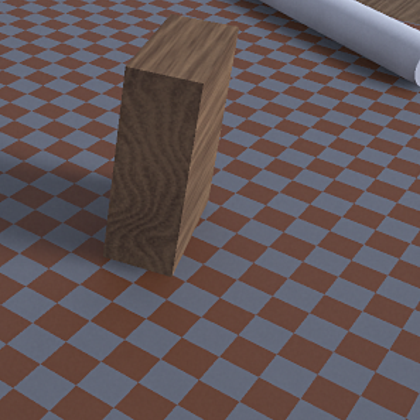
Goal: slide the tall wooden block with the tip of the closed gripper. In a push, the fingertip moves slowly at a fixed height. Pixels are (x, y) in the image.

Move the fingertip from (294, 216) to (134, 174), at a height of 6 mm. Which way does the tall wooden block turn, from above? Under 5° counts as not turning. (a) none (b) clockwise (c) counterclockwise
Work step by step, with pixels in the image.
In the image, it goes mostly left.
The center of mass is at (171, 141). Projected to the push's height, it's at (160, 212).
The push's line passes above the center of mass.
Pushing left, above the center of mass, turns it counterclockwise.
Answer: c
